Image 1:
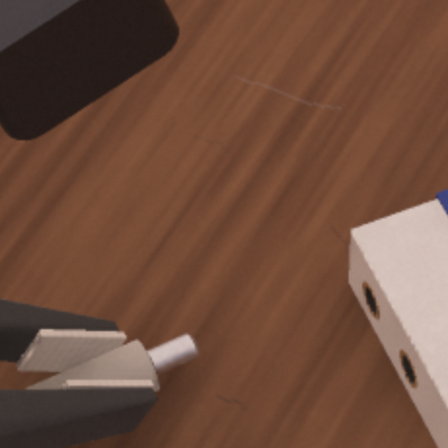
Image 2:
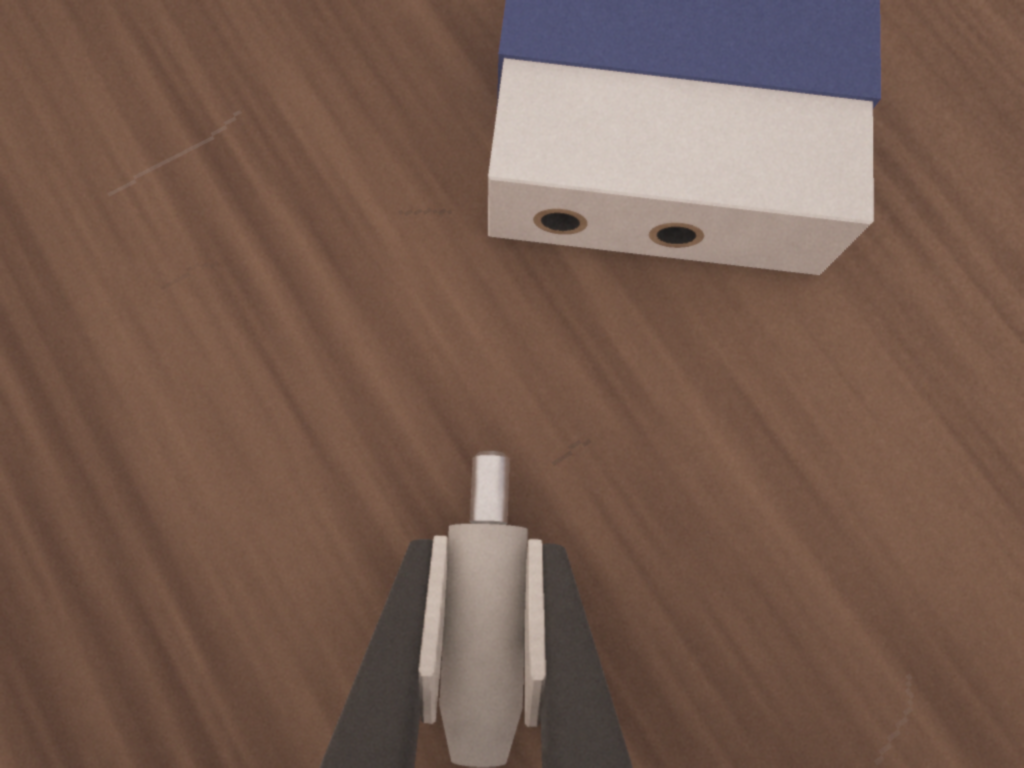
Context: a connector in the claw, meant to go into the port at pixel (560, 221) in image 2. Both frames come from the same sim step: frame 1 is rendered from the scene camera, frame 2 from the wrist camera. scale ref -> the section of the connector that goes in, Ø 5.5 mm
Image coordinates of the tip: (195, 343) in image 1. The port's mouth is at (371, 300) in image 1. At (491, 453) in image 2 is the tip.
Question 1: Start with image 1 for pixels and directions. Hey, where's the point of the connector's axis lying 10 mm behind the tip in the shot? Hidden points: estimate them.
(151, 363)
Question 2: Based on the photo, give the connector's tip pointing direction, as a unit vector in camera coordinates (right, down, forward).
[0.88, -0.38, 0.28]
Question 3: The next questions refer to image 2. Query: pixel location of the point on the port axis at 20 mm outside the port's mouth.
(547, 341)
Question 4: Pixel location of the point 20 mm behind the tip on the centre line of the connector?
(485, 592)
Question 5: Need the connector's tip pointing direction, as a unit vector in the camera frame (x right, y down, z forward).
[0.03, -0.96, 0.27]
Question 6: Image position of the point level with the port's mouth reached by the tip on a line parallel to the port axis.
(519, 225)
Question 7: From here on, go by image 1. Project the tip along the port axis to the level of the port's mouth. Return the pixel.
(358, 284)
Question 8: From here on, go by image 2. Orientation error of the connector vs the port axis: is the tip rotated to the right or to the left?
Left
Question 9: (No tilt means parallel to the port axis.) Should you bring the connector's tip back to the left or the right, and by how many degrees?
The right, 4°
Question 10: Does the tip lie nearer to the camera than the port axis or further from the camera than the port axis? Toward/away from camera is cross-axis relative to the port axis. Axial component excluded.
Further
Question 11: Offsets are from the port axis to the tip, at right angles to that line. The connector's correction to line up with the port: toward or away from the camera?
Toward
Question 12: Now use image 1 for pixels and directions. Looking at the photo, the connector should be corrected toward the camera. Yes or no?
Yes
